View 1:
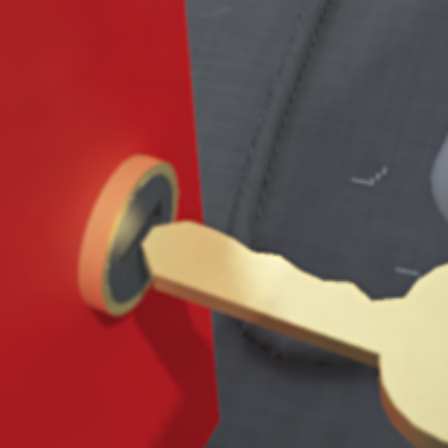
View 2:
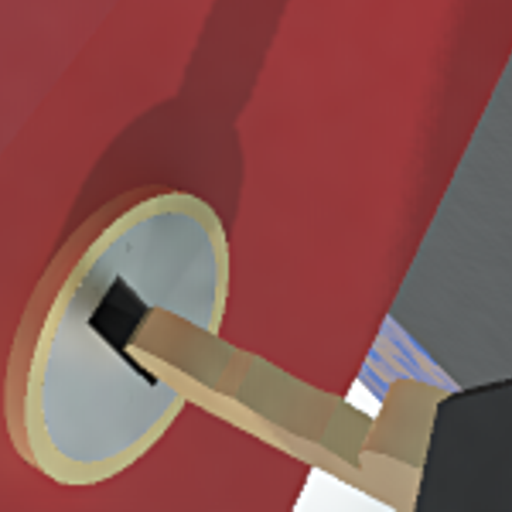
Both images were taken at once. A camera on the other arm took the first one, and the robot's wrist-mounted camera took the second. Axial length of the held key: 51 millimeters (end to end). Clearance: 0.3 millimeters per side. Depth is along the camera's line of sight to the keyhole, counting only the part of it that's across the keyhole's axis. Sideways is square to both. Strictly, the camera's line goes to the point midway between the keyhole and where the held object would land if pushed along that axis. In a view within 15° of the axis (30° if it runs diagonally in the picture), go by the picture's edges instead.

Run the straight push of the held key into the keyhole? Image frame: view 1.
Yes. It's lined up and straight, so push it straight in.
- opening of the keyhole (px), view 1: (141, 238)
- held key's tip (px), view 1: (148, 243)
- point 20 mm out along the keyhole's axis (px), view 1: (311, 297)
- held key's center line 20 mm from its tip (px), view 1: (320, 302)
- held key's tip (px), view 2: (145, 337)
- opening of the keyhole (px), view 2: (135, 331)
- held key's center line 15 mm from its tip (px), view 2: (275, 403)
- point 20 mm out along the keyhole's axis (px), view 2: (311, 421)
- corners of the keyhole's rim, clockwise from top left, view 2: (117, 274), (181, 339), (152, 388), (85, 322)
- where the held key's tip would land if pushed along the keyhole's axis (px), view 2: (136, 333)
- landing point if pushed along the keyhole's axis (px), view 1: (140, 240)
